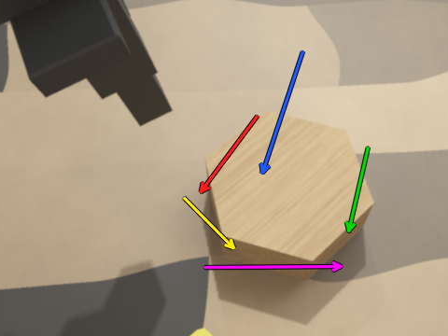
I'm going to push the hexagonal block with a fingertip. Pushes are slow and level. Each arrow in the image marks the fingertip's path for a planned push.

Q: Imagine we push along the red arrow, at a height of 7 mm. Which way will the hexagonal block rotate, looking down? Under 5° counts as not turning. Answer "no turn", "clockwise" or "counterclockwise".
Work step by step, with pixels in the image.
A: The push goes from (256, 116) to (201, 191).
In the image, it goes mostly down.
The center of mass is at (286, 193). Projected to the push's height, it's at (285, 198).
The push's line passes left of the center of mass.
Pushing down, left of the center of mass, turns it counterclockwise.
Answer: counterclockwise
